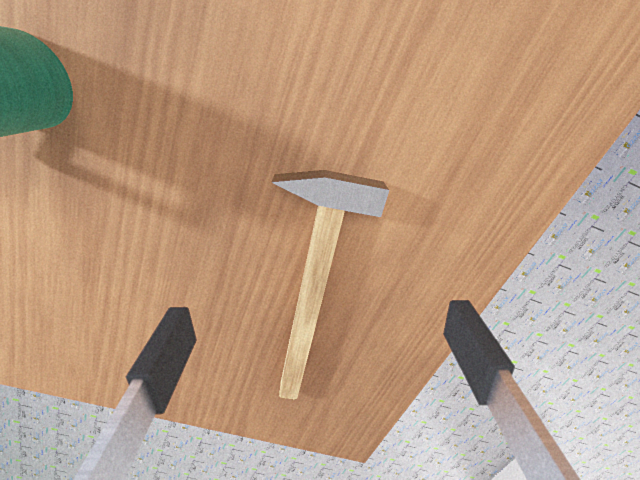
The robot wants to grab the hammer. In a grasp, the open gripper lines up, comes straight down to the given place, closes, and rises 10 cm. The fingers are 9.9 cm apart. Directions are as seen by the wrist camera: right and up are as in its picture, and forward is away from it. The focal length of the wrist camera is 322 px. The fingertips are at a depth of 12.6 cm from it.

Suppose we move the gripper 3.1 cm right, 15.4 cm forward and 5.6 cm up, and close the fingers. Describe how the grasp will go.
It's held firmly, and lifts cleanly.

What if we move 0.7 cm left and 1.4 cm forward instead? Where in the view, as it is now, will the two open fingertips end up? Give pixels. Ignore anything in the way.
[190, 315] and [417, 309]
